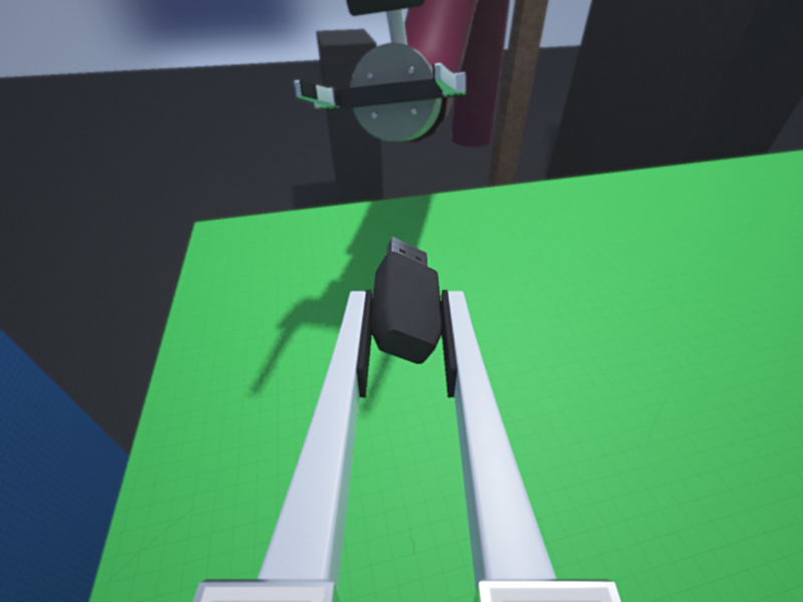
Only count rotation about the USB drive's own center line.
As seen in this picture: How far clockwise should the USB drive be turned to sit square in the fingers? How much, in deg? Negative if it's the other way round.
-28
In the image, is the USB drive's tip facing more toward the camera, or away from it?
away
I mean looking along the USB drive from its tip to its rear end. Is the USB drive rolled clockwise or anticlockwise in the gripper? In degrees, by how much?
anticlockwise, 28°
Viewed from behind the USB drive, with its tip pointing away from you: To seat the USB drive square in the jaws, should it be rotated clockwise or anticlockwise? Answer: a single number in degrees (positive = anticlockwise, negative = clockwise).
28
